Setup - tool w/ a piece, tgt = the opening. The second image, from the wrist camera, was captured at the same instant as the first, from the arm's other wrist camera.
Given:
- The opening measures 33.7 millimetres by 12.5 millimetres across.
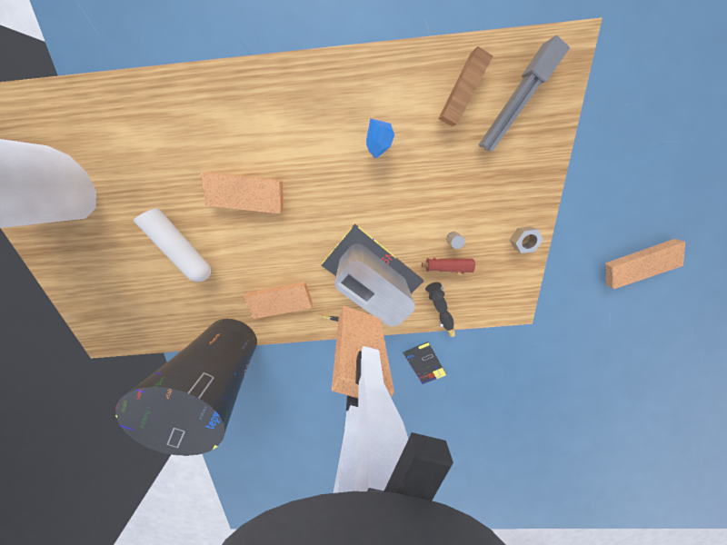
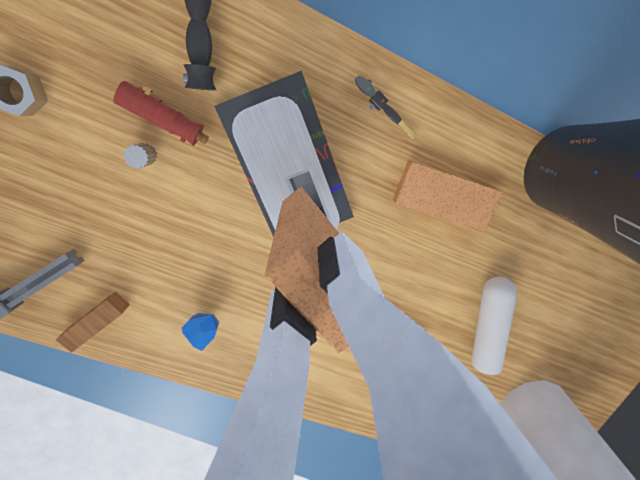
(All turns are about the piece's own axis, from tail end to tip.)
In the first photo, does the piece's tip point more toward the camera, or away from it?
away
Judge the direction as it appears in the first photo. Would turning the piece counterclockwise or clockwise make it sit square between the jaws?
counterclockwise
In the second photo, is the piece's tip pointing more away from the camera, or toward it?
away
